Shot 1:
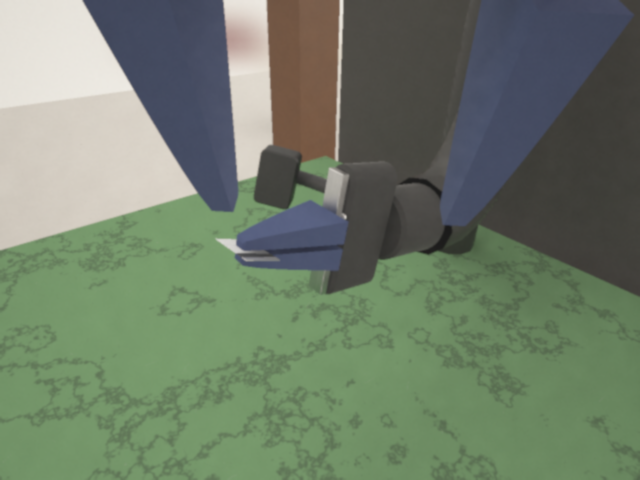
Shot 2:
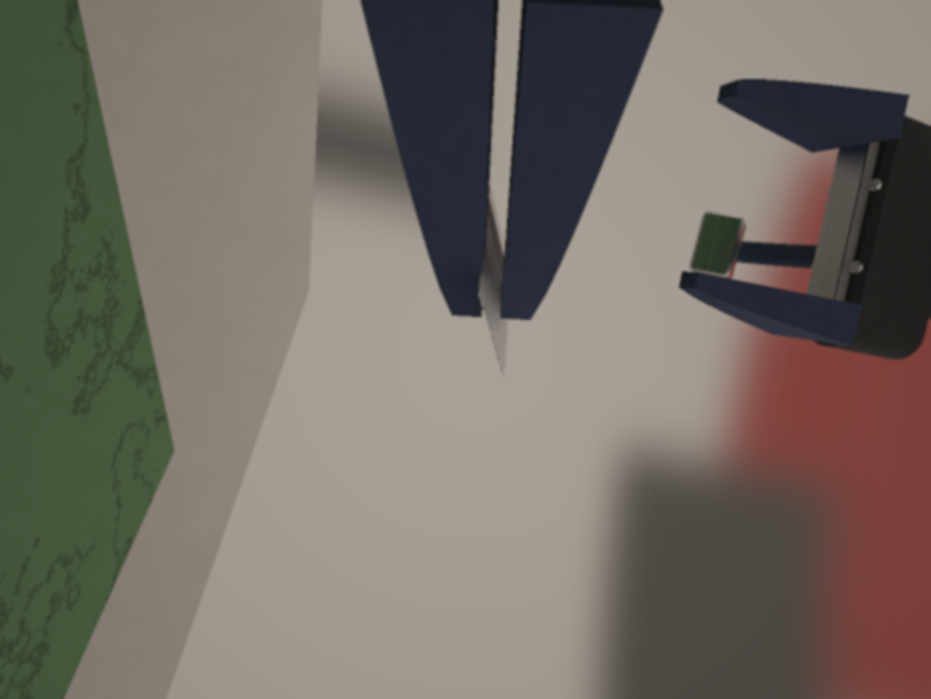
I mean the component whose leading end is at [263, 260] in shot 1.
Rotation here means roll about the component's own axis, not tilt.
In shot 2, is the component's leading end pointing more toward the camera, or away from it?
away

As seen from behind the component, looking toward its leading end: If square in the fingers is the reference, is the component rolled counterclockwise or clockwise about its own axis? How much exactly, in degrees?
counterclockwise, 13°

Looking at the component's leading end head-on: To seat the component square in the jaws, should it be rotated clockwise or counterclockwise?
counterclockwise

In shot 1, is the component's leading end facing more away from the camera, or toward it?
toward

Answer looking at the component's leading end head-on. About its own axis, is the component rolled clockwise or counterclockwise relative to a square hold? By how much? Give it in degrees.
clockwise, 13°
